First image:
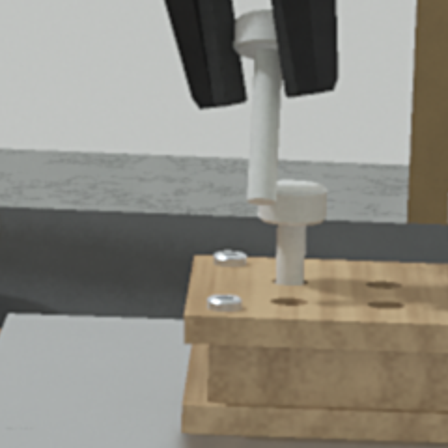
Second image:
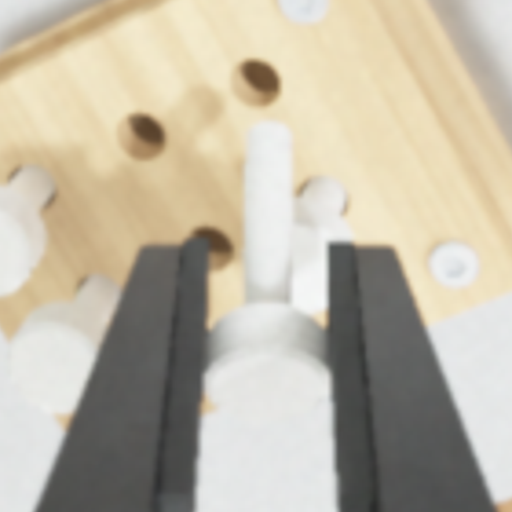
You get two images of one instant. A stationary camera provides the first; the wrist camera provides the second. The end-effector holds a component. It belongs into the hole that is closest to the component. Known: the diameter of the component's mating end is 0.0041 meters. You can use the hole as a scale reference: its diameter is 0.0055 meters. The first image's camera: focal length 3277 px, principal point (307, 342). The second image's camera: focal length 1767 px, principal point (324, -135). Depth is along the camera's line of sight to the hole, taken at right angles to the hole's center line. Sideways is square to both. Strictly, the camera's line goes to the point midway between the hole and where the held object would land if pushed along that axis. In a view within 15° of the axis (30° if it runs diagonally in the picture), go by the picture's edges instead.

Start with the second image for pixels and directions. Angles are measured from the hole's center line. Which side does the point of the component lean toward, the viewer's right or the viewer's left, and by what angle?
The viewer's left, 20°
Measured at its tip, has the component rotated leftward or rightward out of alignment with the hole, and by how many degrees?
Leftward, 20°
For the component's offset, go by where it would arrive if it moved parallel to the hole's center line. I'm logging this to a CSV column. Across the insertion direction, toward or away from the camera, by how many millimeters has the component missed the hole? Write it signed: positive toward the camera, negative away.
3.0
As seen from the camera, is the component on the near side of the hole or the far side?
near
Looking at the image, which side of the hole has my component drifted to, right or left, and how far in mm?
Right, 3.6 mm
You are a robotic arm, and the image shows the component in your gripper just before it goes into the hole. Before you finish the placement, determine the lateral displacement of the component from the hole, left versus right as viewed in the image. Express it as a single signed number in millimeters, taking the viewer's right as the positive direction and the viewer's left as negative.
+3.6 mm
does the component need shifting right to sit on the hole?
no
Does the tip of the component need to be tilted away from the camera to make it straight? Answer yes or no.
yes
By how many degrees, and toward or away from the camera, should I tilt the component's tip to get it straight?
15 degrees, away from the camera.
